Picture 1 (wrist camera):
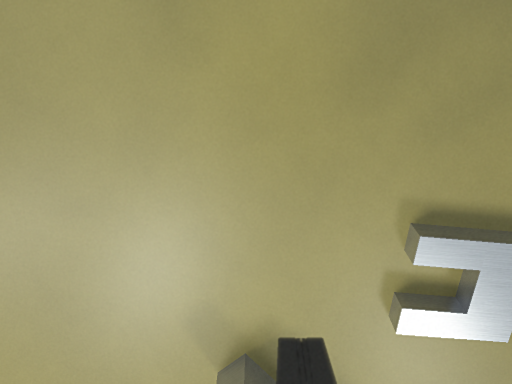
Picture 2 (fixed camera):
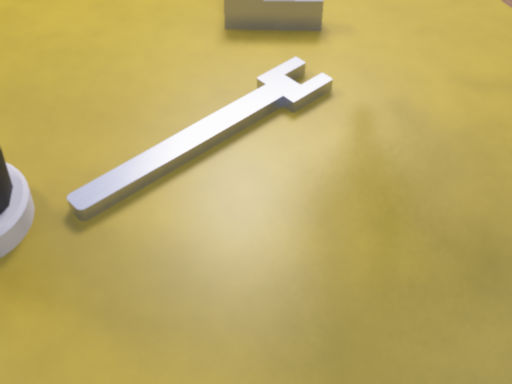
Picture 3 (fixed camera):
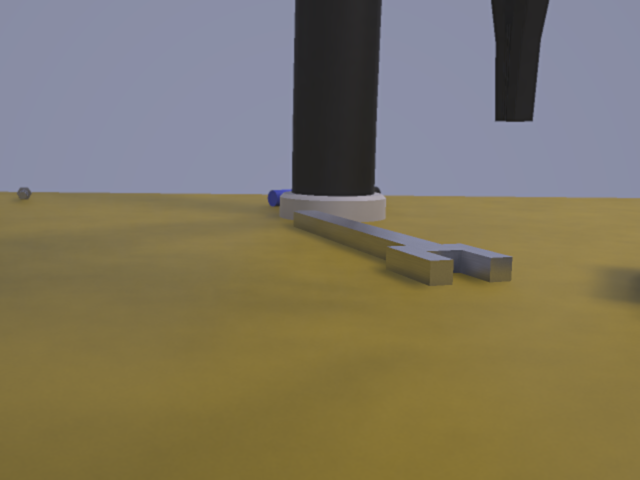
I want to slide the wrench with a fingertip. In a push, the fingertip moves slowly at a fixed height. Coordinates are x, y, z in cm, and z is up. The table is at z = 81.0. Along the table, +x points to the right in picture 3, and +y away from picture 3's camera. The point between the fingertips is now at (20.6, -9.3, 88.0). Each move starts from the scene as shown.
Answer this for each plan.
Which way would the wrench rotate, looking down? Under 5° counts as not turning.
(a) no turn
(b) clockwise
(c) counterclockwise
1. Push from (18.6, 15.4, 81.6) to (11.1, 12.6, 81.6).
c
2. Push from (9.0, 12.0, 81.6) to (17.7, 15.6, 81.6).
b
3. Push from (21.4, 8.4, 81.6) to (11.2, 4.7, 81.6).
c
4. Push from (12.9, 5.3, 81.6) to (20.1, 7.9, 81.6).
b
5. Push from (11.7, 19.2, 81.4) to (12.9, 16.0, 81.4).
a
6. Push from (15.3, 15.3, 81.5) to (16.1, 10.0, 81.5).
a
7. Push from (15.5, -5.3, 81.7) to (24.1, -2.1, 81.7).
c
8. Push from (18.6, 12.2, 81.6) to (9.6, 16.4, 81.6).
c
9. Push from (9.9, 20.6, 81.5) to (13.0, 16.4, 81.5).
a
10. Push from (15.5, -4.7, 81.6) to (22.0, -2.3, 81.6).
c
